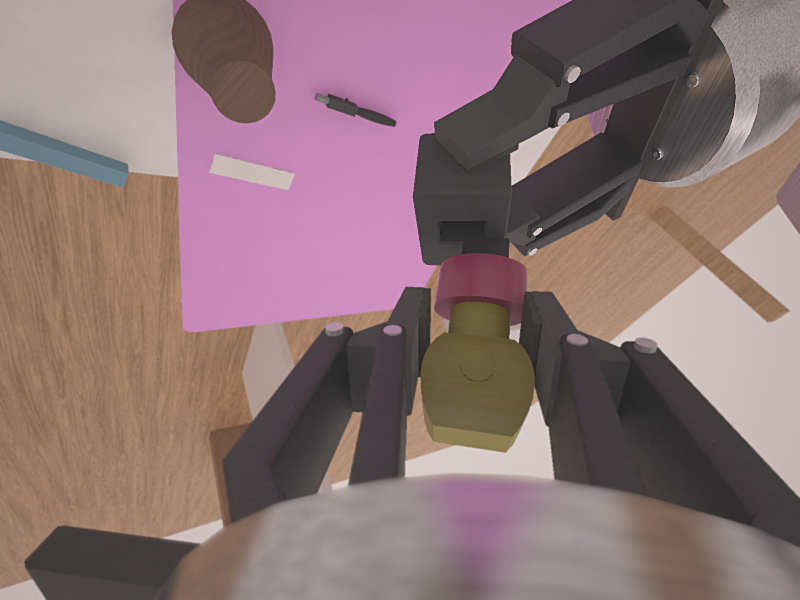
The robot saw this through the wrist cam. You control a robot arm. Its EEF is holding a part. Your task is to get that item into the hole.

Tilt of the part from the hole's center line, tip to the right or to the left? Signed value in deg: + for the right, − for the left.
3

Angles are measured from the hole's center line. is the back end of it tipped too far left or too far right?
left

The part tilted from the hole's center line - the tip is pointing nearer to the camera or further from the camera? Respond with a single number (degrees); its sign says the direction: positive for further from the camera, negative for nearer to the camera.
6

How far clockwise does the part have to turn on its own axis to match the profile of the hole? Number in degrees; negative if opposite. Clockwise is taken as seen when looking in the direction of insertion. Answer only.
-2

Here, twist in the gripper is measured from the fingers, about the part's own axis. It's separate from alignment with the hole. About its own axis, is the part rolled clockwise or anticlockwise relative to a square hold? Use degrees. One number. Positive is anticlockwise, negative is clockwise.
0

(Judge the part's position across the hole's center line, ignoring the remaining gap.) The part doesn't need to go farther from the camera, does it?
No, it doesn't.

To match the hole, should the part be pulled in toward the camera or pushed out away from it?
Pulled in

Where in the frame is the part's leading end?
x=485, y=247

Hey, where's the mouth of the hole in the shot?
x=462, y=233

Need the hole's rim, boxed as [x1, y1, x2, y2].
[439, 222, 485, 243]

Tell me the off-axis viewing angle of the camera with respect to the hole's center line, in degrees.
51°

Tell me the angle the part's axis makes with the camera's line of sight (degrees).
46°

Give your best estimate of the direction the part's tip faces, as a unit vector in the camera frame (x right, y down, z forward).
[0.18, -0.80, 0.57]

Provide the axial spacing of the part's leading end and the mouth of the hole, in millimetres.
2.5 mm

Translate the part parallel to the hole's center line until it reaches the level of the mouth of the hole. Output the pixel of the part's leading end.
x=485, y=241

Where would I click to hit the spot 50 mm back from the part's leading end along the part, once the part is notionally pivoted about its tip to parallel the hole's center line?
x=485, y=374
